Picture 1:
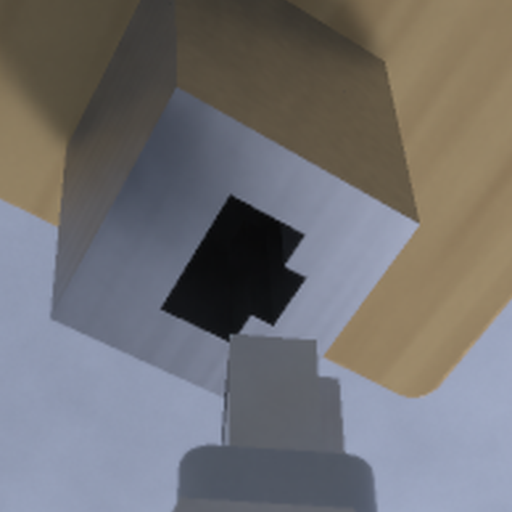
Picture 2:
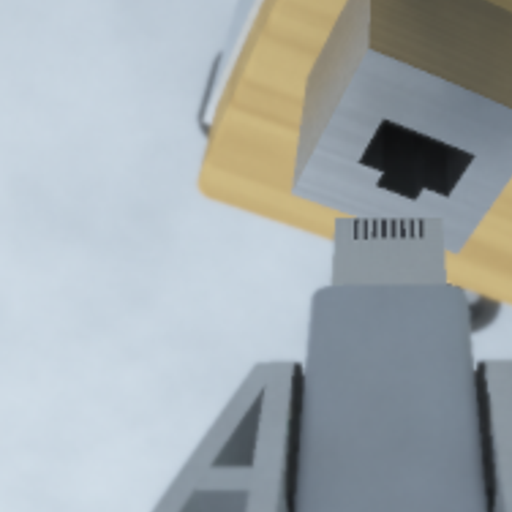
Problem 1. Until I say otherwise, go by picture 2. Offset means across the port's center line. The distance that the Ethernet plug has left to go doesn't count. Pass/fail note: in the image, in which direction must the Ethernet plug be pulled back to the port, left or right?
Right
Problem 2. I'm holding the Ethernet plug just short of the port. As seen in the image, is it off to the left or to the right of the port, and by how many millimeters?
To the left, 3.3 mm
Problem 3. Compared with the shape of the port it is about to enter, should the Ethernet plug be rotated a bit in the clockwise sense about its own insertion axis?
Yes
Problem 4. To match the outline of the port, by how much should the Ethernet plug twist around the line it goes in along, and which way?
Clockwise, 26°.
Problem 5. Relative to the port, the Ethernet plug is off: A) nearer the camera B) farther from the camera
B
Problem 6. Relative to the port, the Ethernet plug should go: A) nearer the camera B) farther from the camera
A
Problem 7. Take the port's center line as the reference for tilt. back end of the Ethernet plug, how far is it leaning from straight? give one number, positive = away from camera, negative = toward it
-2°
